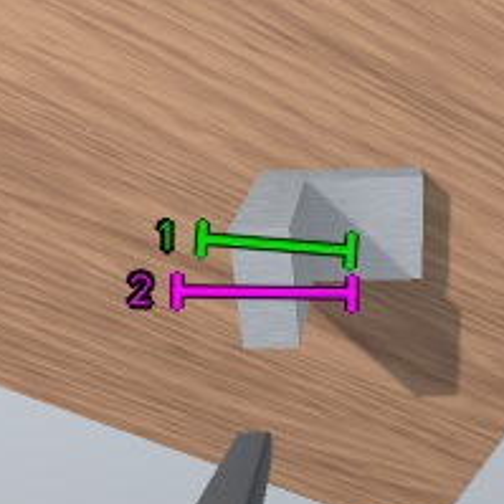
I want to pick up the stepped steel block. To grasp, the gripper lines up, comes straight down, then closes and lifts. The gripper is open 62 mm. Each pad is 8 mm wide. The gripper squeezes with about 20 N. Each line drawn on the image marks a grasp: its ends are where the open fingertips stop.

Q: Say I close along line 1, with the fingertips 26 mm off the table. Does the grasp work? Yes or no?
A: Yes
